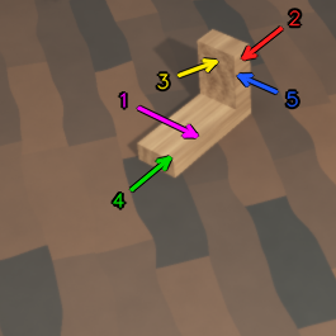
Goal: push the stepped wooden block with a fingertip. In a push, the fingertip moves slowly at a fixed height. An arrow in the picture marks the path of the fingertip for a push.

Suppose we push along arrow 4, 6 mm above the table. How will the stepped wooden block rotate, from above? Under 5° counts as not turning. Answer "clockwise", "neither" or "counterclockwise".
neither
